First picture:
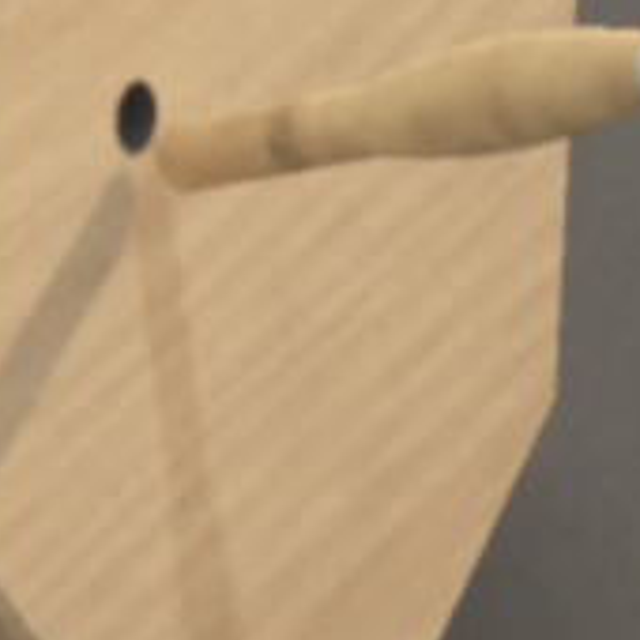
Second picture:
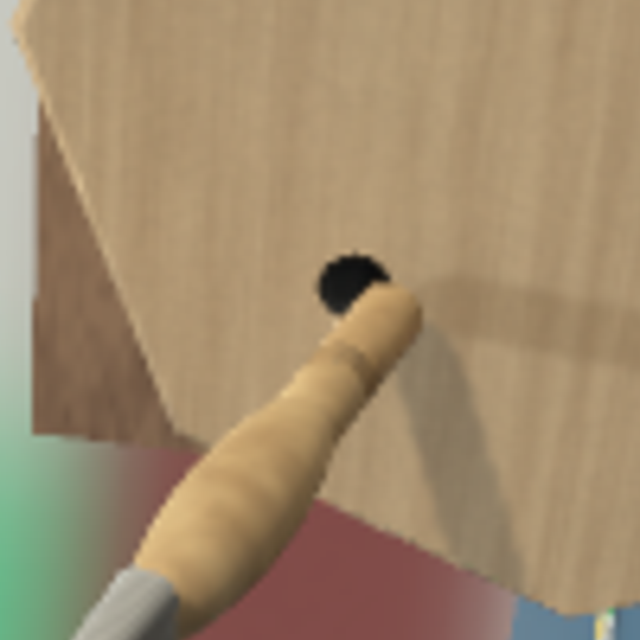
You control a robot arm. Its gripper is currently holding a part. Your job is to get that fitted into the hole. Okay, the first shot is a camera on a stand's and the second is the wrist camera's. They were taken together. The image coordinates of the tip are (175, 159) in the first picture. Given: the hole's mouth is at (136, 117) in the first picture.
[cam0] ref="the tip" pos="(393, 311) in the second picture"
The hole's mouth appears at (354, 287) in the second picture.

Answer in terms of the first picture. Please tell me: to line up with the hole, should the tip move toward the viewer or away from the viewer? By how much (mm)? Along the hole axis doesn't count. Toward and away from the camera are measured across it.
1.1 mm toward

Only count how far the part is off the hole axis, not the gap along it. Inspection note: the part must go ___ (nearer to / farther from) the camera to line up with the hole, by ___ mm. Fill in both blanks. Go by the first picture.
Nearer to, 1.1 mm

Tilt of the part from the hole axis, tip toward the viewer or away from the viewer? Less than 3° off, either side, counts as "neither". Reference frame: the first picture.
away

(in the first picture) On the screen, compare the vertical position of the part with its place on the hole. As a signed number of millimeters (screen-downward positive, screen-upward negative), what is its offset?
+2.1 mm

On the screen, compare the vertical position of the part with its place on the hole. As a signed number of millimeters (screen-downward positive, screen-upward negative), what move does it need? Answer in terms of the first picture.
-2.1 mm
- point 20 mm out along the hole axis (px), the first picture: (451, 157)
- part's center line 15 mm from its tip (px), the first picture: (388, 117)
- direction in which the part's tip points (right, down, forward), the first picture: [-0.87, 0.12, 0.48]
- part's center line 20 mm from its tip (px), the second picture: (257, 484)
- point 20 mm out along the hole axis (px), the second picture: (327, 479)
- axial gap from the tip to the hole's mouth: 2.1 mm
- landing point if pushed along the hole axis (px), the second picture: (395, 293)
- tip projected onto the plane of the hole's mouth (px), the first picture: (143, 155)

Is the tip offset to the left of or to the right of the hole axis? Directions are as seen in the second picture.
right

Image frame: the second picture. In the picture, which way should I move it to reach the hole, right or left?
left
